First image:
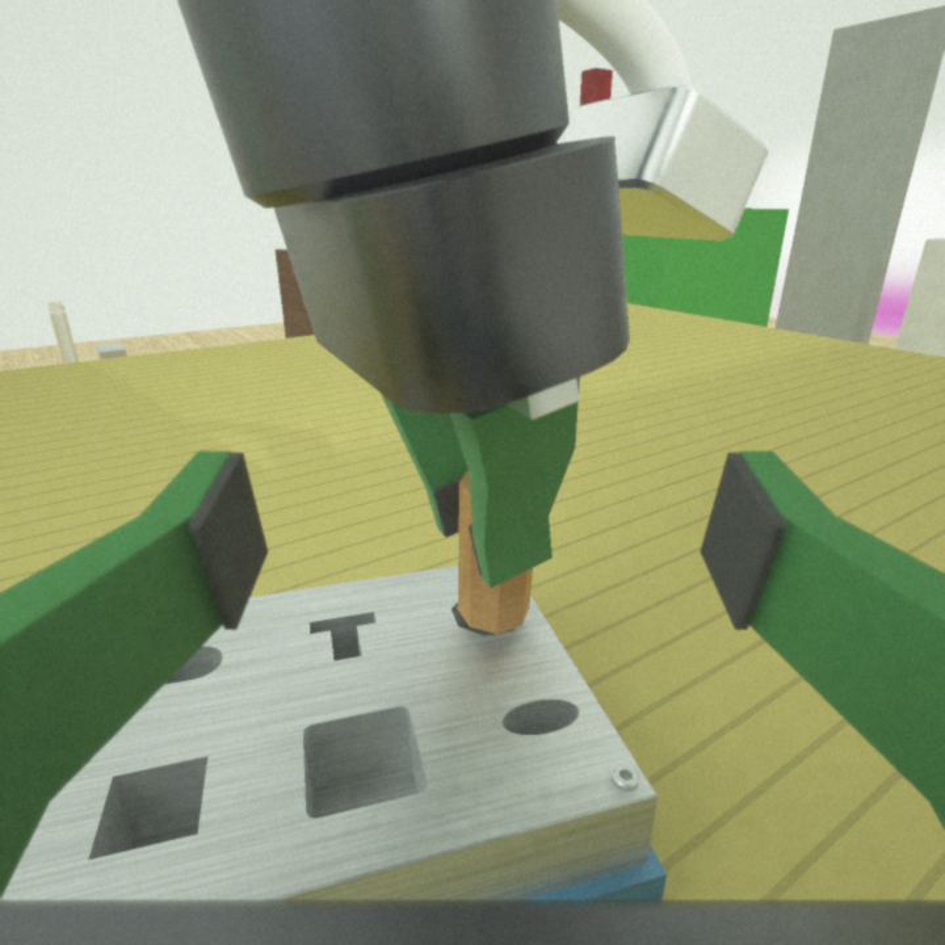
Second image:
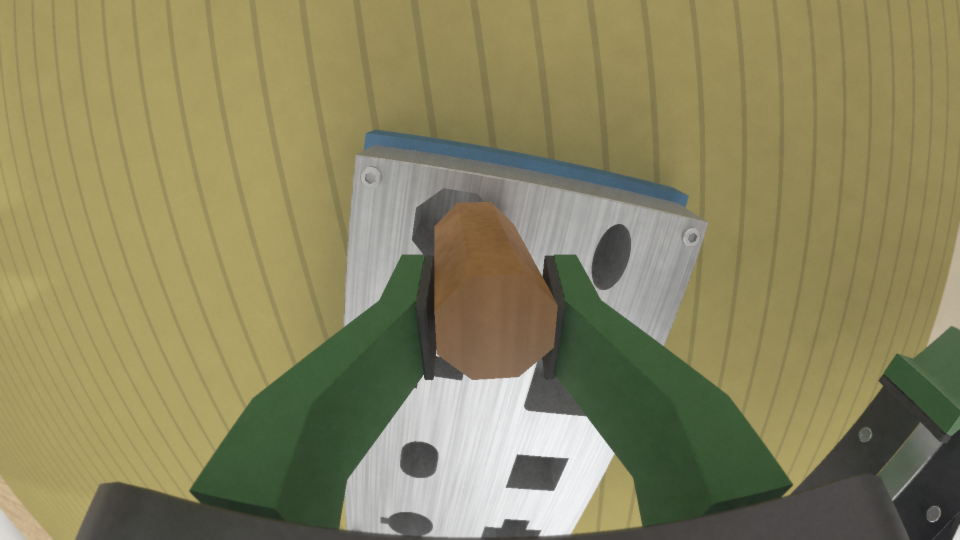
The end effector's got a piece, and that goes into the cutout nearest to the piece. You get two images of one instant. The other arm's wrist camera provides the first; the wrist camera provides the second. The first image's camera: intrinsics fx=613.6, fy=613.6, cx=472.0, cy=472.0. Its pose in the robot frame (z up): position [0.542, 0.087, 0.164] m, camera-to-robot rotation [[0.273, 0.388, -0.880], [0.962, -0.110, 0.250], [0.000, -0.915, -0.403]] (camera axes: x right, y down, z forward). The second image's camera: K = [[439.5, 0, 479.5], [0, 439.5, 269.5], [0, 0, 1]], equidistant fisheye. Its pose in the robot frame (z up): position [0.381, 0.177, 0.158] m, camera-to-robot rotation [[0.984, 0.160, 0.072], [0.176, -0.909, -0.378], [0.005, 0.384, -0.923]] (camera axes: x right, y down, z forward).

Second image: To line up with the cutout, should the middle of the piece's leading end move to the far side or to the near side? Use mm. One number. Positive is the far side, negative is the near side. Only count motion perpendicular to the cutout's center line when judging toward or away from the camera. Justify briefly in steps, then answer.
The second image: tip at (474, 240), cutout at (454, 230)
The first image: tip at (493, 608), cutout at (488, 611)
Let g be the gap along the axis, d the offset away from the second image's camera, and s the offset to the right in the second image
s ≈ 5.9 mm
In the second image it looks 1.7 mm out along the axis: 0.3 g + 0.95 d - 0.07 s = 1.7
In the first image it looks 1.1 mm out along the axis: 0.8 g - 0.22 d - 0.55 s = 1.1
Solving: g = 5.6 mm, d = 0.5 mm
=> -0.5

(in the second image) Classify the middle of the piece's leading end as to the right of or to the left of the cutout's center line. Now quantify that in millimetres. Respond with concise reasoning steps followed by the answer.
Tip at (474, 240), cutout at (454, 230)
Gap along the axis ≈ 5.5 mm
Pushed straight in, it lands at (474, 234)
Its miss has a component of 20.6 px right
Scale that way ≈ 3.52 px/mm
Offset = 20.6 / 3.52 = 5.9 mm
=> 5.9 mm right

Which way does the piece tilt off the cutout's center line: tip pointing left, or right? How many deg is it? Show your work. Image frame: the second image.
Tip at (474, 240)
30 mm back along its center line: (486, 288)
If it were straight, that would be at (473, 286)
The difference has a component of 13.0 px right
At about 4.76 px/mm, that's 13.0 / 4.76 = 2.7 mm
Its tail end leans asin(2.7 / 30) = 5° that way, so its tip points left
=> 5 deg left

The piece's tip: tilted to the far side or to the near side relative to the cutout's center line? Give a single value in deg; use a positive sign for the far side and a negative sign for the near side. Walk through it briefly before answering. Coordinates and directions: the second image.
Tip at (474, 240)
30 mm back along its center line: (486, 288)
If it were straight, that would be at (473, 286)
The difference has a component of 1.2 px to the far side
At about 4.33 px/mm, that's 1.2 / 4.33 = 0.3 mm
Its tail end leans asin(0.3 / 30) = 1° that way, so its tip points to the near side
=> -1
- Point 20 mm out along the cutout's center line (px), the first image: (488, 560)
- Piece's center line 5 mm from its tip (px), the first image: (494, 596)
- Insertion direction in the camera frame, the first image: [0.00, 0.91, 0.40]
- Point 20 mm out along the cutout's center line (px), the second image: (450, 255)
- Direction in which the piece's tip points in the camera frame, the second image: [-0.09, -0.40, 0.91]
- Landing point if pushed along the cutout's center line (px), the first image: (493, 622)

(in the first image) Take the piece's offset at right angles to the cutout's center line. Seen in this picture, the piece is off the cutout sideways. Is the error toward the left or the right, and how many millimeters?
Toward the right, 1.8 mm

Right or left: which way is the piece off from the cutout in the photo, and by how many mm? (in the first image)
Right, 1.8 mm
